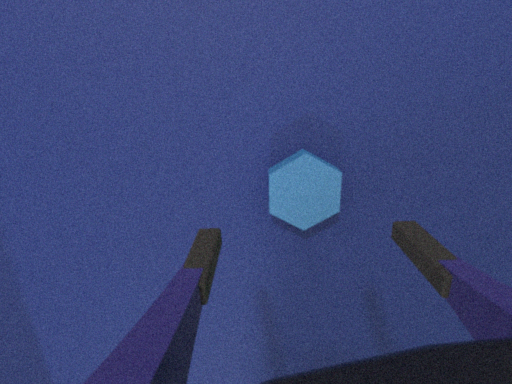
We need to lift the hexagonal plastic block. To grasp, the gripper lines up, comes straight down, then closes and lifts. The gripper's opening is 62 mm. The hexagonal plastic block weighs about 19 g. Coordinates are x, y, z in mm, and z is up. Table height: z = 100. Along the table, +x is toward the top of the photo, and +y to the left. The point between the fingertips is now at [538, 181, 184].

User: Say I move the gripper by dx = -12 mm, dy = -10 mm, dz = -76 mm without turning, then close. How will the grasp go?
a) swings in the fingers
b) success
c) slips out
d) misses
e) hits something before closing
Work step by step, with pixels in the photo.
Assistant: Open fingertips: [254, 194] and [354, 190]
Their height above the table: 8 mm
Way in: clear.
The fingers overlap it by 5 mm from their tips.
Width at the pads: 42 mm
Once gripped, the pads press on it head-on.
Weight: about 19 g
Center of mass: [303, 190], 1 mm horizontally from the middle of where it's gripped
The pads can hold that.
Answer: b

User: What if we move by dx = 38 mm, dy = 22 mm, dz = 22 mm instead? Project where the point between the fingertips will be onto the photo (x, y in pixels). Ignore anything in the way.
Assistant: [240, 140]

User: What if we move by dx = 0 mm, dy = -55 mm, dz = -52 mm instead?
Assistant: [396, 187]
